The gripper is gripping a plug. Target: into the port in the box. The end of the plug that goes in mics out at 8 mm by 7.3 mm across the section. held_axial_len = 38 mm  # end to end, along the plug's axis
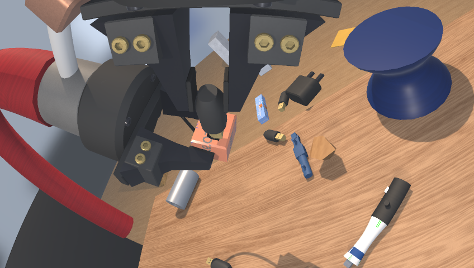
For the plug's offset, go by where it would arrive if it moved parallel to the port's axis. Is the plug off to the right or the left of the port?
It's off to the right.

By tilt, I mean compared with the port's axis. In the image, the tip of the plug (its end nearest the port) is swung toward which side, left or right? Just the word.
right

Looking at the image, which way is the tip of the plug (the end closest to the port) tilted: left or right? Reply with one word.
right

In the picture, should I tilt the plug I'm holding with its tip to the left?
Yes

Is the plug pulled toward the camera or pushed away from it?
pulled

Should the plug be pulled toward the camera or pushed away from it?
pushed

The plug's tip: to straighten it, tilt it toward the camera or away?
Toward, by 5°.

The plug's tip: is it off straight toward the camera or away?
Away, by 5°.

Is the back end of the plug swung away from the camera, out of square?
No
